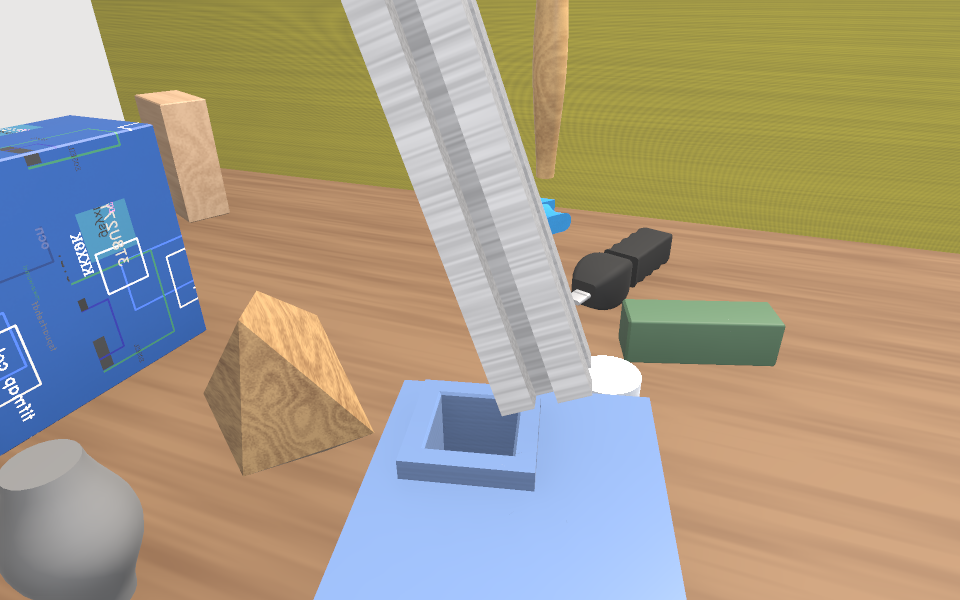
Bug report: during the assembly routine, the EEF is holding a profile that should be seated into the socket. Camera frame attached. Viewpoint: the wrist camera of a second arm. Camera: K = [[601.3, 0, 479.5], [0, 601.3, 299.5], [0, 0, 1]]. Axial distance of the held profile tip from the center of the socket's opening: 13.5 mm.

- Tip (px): (548, 383)
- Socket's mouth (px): (474, 421)
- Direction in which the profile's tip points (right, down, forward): [0.34, 0.90, 0.29]
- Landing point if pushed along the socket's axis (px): (546, 429)

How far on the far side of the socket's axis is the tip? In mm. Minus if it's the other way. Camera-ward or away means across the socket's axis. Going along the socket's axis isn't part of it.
-2

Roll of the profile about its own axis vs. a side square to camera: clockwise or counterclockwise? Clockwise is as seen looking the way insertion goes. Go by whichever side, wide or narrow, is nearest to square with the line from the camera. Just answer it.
Clockwise

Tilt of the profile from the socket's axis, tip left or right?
Right

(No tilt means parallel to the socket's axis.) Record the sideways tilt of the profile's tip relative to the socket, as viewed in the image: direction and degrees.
Right, 20°

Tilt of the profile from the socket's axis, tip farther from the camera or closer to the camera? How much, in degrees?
Closer, 9°

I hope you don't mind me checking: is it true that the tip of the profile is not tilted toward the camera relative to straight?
No
